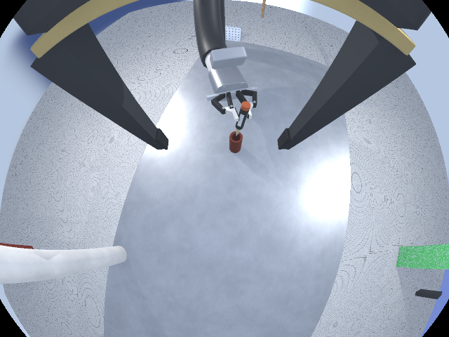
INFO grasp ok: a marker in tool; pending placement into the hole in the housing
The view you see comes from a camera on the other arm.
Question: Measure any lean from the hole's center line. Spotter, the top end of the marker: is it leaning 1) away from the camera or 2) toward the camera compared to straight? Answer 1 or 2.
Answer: 1
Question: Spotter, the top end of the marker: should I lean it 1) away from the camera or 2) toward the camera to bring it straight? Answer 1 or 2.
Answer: 2
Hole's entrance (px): [236, 136]
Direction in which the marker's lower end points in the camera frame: [-0.11, 0.35, 0.93]
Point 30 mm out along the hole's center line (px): [236, 129]
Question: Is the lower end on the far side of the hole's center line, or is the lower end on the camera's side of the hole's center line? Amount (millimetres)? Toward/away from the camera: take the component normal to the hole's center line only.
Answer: Can't tell exactly from this view: somewhere between 3 mm to the camera's side and 8 mm to the far side. I'd look again from closer, or from another side.
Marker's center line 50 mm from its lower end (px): [240, 121]
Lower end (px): [236, 135]
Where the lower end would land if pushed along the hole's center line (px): [236, 136]
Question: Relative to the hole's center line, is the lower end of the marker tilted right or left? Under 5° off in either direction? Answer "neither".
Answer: Left
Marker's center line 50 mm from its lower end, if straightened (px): [237, 121]
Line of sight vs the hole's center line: 30°
